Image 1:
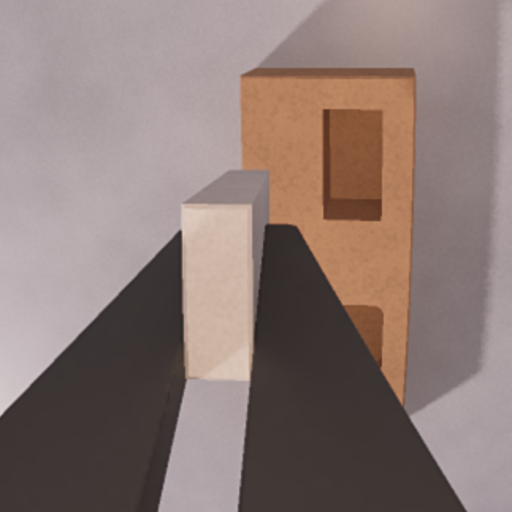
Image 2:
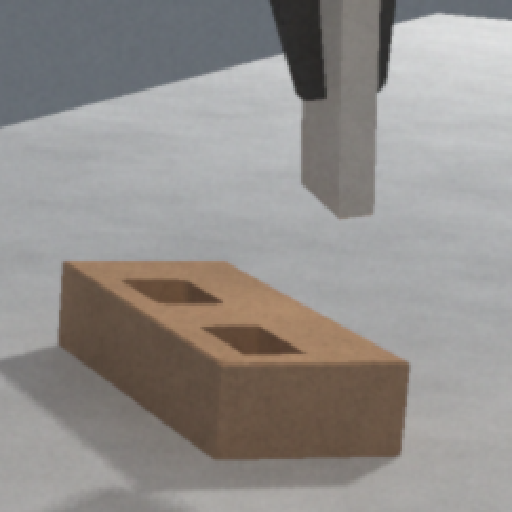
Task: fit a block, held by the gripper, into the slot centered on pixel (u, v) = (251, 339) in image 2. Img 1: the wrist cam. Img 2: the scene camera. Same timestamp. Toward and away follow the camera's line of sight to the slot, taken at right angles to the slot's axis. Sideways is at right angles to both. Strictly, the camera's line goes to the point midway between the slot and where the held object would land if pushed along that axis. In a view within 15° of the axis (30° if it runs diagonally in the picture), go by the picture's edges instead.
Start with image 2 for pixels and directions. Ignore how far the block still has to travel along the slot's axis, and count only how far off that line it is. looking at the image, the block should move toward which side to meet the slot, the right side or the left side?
the left side
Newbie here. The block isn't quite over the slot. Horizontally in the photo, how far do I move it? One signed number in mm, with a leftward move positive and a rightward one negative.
+16 mm
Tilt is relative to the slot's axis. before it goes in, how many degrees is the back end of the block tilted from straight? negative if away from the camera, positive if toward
+13°
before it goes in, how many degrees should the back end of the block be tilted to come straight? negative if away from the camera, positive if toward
-13°
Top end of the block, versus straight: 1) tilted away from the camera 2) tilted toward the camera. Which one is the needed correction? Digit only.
1
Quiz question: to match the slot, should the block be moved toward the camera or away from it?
Toward it
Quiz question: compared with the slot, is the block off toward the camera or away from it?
Away from it
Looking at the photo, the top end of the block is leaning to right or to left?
left
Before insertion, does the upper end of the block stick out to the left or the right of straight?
left
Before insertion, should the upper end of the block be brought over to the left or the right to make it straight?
right
